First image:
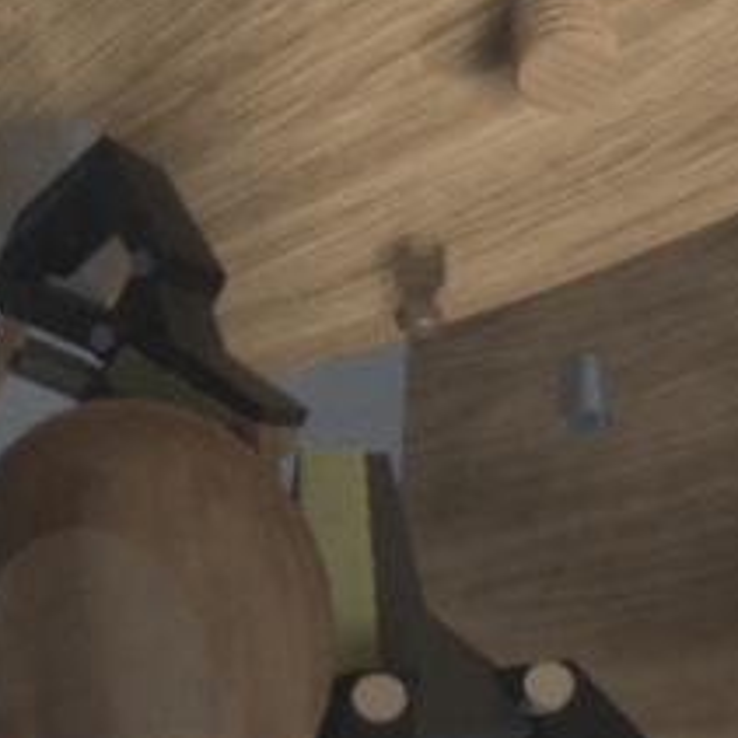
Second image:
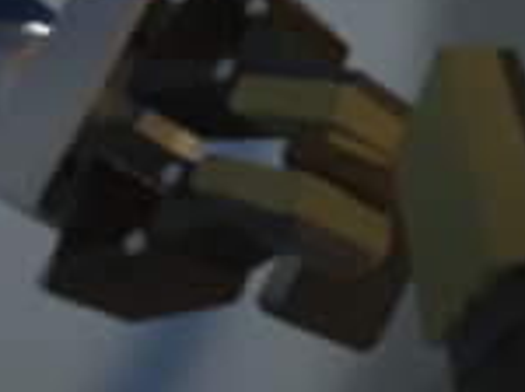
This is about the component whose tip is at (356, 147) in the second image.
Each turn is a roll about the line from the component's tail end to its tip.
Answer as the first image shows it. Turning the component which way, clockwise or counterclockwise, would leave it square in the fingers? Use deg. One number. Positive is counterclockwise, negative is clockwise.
-7
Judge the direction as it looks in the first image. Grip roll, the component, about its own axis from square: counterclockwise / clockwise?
counterclockwise
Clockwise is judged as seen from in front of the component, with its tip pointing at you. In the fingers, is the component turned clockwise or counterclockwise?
clockwise
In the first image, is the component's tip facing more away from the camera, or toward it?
away
